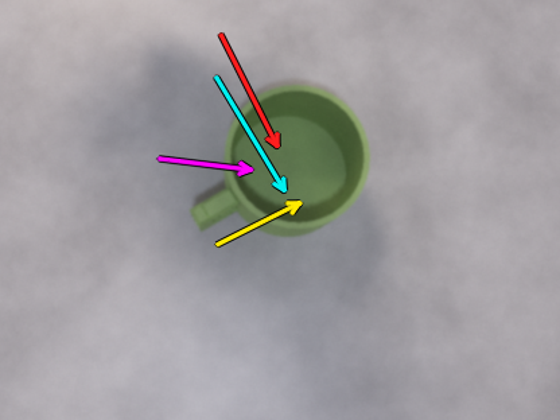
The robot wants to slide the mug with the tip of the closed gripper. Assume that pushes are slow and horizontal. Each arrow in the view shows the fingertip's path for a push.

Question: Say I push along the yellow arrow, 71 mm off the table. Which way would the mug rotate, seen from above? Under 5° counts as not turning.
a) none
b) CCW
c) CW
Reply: b

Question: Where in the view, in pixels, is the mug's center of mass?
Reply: (283, 171)

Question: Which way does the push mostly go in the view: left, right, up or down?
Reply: right

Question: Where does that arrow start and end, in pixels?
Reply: From (217, 244) to (299, 203)
